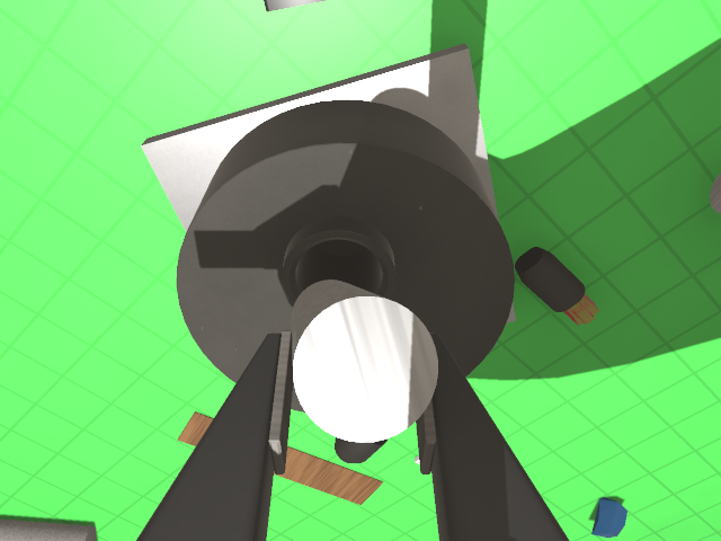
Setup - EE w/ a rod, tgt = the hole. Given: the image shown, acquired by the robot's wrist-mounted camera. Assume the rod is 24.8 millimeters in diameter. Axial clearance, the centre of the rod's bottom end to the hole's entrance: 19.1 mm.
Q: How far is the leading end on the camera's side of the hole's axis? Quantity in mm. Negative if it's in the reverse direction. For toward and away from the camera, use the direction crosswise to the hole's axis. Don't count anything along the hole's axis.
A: -1.6
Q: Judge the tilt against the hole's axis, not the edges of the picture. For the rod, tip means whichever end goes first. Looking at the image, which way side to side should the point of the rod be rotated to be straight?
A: Right
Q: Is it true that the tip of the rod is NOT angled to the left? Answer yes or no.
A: no
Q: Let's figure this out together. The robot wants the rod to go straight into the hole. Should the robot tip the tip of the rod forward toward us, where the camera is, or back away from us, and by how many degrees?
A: Forward toward us, 33 degrees.
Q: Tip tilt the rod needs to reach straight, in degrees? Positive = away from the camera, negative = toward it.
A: -33°
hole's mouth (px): [338, 280]
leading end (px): [330, 319]
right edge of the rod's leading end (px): [369, 320]
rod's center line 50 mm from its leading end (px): [346, 341]
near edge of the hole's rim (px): [340, 242]
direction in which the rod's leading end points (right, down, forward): [-0.11, -0.01, 0.99]
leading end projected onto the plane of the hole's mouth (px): [332, 283]
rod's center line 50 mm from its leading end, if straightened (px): [324, 450]
